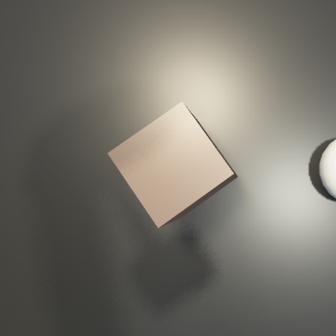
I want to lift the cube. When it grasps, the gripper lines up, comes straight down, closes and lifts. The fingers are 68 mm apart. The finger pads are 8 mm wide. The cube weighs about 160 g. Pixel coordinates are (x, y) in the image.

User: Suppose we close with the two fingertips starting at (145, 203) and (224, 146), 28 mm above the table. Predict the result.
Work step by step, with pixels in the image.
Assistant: Way in: clear.
The fingers overlap it by 28 mm from their tips.
Width at the pads: 55 mm
Once gripped, the pads press on it head-on.
Weight: about 160 g
Center of mass: (181, 166), 7 mm horizontally from the middle of where it's gripped
The pads can hold that.
Answer: It's held firmly, and lifts cleanly.
